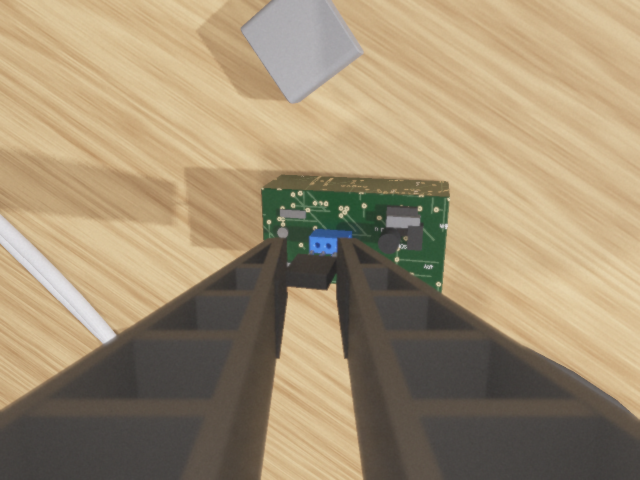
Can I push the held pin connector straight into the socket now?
Yes. It's lined up and straight, so guide it straight in.
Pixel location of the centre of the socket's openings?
(327, 246)
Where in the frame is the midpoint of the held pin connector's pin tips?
(323, 252)
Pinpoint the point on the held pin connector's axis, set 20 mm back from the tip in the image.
(306, 278)
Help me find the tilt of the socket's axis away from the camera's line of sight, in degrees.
23°
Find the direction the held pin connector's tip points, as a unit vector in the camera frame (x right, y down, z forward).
[0.24, -0.31, 0.92]
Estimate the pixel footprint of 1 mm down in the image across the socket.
3.0
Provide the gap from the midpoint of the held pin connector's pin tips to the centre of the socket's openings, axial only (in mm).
6 mm
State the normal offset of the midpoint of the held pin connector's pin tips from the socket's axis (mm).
0 mm
